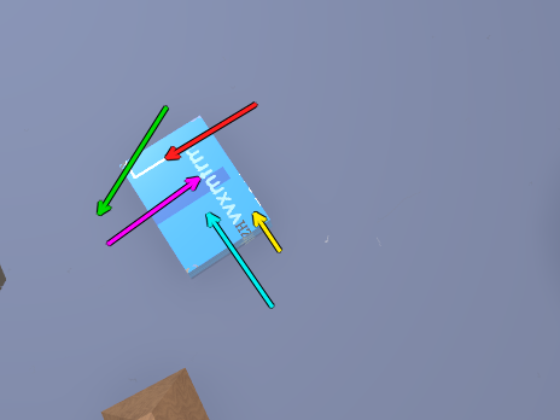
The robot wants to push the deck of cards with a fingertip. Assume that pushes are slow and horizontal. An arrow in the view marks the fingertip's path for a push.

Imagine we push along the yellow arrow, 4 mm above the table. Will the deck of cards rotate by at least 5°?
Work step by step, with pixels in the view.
The push goes from [279, 250] to [255, 214].
In the view, it goes mostly up.
The center of mass is at [195, 196].
The push's line passes right of the center of mass.
Pushing up, right of the center of mass, turns it counterclockwise.
Answer: Yes
